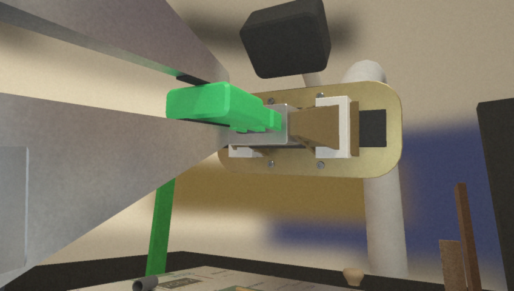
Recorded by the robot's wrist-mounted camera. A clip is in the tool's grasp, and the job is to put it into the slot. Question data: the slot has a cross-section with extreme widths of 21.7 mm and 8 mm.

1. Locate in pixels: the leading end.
(261, 123)
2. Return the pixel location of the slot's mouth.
(255, 125)
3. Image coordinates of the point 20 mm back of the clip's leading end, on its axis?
(235, 115)
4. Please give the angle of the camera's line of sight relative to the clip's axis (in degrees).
30°
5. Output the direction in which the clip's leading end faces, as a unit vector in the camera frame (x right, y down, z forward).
[0.48, 0.09, 0.87]
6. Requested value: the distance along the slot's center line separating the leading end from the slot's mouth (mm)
10.5 mm
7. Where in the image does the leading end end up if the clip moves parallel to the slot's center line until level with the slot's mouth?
(271, 125)
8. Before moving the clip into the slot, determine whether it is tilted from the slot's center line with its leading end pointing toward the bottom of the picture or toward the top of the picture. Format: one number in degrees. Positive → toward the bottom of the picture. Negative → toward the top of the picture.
+3
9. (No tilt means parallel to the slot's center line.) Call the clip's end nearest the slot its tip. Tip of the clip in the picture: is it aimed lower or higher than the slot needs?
lower
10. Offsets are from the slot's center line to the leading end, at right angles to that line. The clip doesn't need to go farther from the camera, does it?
Yes, it does.
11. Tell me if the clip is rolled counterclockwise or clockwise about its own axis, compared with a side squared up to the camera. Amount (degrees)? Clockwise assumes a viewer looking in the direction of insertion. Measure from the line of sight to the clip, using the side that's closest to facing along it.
Counterclockwise, 19°
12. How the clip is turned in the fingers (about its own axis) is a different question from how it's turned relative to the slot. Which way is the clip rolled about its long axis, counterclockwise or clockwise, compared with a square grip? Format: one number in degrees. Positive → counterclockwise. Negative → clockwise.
0
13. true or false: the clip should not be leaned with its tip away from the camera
false
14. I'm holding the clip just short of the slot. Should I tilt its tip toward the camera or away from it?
Away from the camera.
